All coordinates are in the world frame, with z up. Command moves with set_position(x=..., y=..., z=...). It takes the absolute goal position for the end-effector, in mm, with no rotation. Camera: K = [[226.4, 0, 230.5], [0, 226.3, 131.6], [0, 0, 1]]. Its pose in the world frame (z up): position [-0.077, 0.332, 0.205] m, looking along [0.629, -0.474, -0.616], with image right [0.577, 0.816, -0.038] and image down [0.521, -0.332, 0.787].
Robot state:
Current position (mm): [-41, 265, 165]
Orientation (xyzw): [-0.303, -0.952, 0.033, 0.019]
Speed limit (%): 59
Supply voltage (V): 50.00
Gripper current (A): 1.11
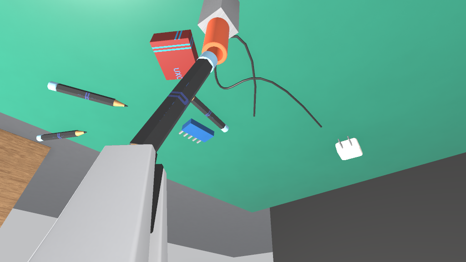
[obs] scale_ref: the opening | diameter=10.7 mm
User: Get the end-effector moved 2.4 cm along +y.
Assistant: set_position(x=-41, y=289, z=165)
